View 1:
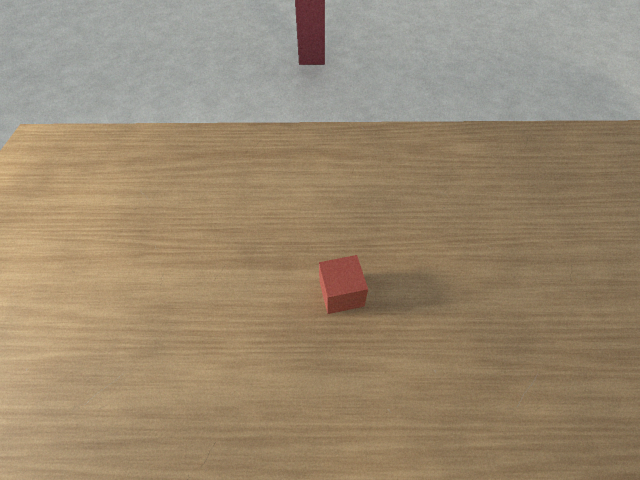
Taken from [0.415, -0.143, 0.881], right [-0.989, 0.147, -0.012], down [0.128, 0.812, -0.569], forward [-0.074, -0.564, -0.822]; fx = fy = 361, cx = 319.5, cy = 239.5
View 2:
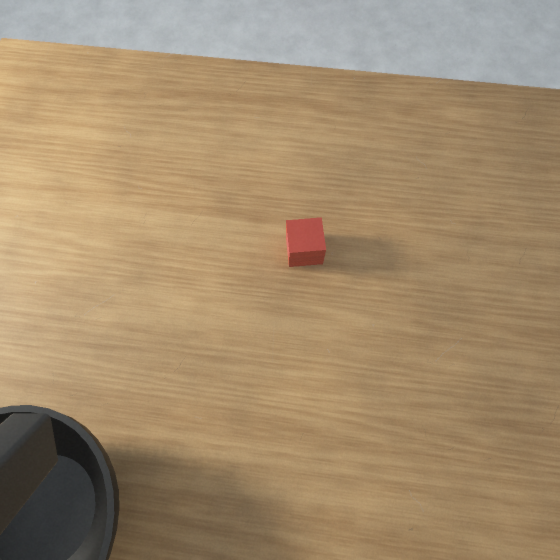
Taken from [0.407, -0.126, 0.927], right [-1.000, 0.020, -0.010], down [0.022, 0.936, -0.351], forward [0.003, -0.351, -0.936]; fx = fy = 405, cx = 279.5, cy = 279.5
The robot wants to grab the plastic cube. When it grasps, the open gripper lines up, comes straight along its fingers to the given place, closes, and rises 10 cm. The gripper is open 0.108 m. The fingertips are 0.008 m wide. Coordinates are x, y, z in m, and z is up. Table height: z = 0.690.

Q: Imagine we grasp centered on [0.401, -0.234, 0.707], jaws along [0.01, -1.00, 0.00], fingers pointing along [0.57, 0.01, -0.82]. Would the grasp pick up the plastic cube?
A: Yes.
